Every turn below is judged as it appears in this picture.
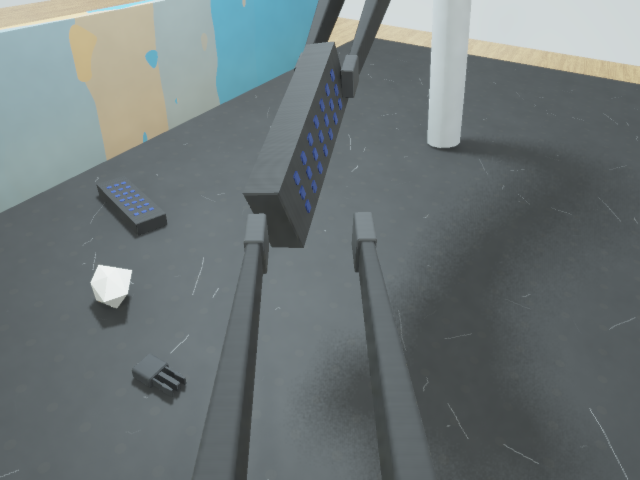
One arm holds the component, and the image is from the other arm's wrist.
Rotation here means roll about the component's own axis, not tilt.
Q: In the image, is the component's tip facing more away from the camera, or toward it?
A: Toward
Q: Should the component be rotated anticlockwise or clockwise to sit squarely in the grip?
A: Clockwise
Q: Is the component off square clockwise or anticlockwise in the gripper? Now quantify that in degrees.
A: 10 deg anticlockwise
